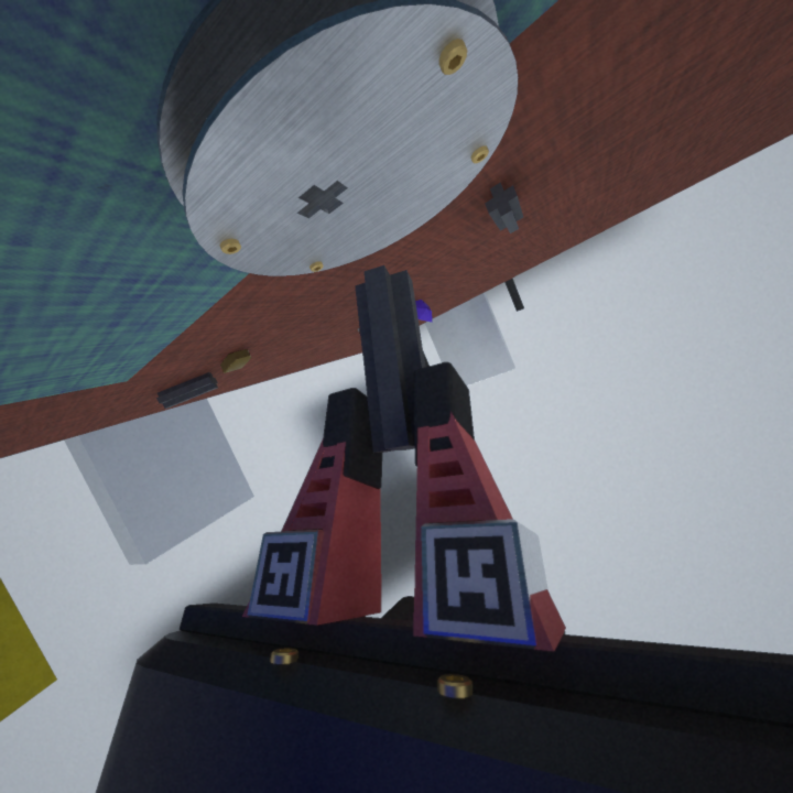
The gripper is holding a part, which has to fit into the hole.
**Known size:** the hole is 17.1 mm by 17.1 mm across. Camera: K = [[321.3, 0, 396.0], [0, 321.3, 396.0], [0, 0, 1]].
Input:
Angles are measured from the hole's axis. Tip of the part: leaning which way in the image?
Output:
Right
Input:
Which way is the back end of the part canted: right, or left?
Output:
It's canted left.
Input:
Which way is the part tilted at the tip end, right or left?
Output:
Right
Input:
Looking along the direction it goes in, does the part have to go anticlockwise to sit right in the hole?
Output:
Yes
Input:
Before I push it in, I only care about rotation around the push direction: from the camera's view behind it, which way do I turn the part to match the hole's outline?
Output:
Counterclockwise
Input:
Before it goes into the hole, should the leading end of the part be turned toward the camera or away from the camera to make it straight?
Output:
toward
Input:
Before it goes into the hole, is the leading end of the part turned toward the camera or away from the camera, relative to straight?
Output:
away
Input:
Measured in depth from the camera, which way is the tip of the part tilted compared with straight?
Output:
Away from the camera
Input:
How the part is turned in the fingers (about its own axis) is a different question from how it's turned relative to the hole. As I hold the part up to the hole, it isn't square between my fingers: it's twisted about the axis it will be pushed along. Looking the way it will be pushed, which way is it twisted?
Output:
Clockwise
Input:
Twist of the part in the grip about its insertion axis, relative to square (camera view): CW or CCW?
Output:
CW
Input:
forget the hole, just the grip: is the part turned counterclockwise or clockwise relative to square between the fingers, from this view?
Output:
clockwise
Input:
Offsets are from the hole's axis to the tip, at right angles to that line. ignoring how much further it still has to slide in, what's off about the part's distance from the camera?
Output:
it's too close
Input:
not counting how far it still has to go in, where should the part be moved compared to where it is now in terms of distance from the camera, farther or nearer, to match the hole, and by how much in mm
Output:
farther, 4.3 mm
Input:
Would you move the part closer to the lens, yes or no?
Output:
No
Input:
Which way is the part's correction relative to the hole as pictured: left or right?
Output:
Left
